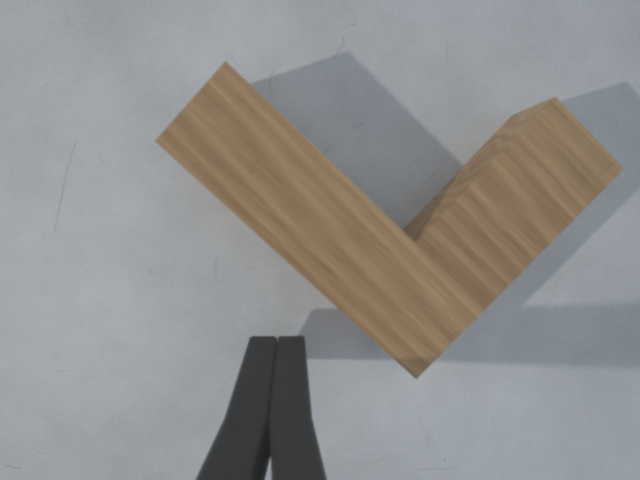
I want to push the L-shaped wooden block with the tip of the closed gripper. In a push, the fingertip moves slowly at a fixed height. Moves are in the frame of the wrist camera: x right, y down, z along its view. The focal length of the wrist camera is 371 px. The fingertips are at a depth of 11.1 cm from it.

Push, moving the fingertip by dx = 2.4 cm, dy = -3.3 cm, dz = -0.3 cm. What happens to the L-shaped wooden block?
It slides along with almost no turn.
